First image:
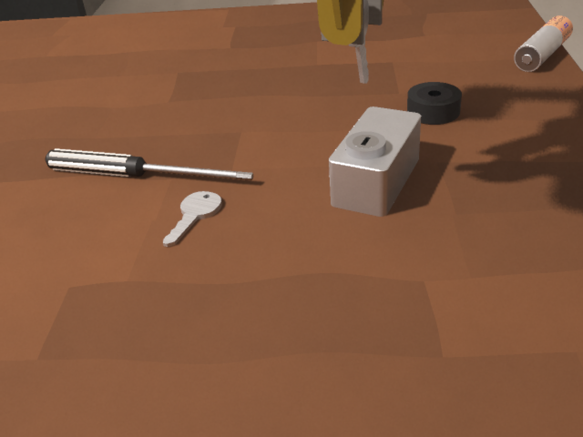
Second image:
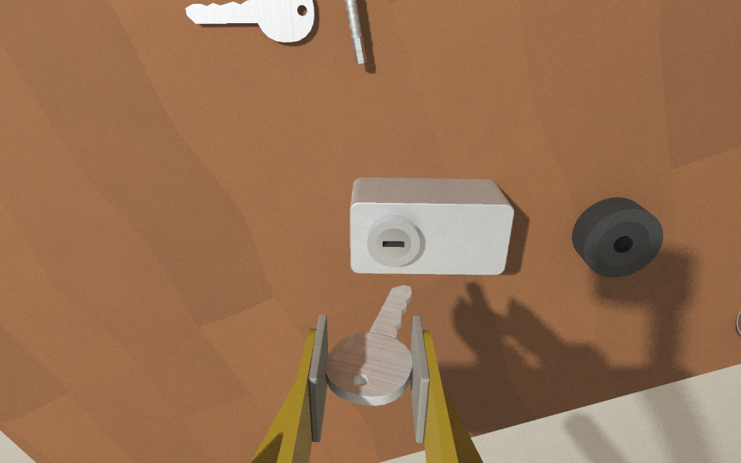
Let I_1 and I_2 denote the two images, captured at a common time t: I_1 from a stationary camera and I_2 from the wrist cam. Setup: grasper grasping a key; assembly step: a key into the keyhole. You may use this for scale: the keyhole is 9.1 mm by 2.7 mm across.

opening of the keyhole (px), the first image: [365, 141]
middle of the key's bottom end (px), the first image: [365, 81]
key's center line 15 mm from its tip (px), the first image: [362, 59]
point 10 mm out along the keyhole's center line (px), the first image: [365, 125]
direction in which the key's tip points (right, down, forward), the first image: [0.19, 0.57, 0.80]
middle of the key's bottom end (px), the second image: [406, 288]
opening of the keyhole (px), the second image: [393, 244]
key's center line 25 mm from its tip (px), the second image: [384, 333]
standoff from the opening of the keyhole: 34 mm
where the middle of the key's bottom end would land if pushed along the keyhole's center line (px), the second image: [401, 242]
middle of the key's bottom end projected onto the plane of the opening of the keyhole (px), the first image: [365, 138]
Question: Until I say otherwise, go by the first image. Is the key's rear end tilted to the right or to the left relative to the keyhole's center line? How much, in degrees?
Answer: 5 degrees left
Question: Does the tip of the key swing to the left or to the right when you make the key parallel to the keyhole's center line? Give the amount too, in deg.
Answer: 5 degrees left
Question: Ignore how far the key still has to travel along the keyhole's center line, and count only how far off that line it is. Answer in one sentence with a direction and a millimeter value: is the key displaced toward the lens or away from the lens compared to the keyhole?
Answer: It is displaced 3 mm away from the lens.
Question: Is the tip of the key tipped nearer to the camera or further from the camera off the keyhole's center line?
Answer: further
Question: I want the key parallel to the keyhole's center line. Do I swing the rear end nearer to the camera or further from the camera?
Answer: further
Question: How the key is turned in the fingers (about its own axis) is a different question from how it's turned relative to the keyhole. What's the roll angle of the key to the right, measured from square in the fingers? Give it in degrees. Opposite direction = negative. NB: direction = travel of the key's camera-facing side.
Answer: 0
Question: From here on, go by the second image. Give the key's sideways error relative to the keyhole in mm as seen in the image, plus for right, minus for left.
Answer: +3 mm
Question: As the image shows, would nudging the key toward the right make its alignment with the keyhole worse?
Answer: Yes
